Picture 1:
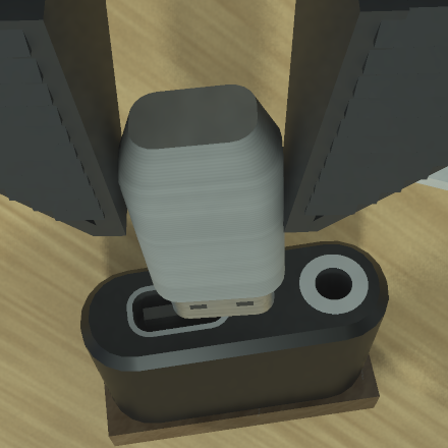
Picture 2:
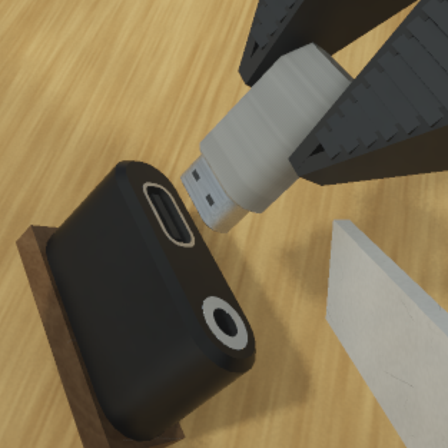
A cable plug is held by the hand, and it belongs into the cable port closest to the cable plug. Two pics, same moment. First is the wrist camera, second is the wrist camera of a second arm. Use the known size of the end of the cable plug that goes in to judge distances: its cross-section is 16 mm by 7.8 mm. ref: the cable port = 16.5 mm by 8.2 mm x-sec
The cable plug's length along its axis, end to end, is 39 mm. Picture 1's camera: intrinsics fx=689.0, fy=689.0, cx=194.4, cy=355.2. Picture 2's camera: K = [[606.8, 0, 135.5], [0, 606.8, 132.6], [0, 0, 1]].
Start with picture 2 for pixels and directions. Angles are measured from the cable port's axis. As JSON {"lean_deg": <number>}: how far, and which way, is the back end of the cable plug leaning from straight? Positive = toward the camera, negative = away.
{"lean_deg": -3.4}
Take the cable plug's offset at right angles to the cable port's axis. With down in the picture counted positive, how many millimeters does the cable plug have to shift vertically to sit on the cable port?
-4 mm
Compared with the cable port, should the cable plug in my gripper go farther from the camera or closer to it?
It should go farther from the camera.
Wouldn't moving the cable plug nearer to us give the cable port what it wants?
No
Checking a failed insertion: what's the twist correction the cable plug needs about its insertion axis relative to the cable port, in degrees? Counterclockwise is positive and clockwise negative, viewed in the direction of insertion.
7.0°
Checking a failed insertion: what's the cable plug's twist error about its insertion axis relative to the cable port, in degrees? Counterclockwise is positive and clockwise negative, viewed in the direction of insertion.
-7.0°
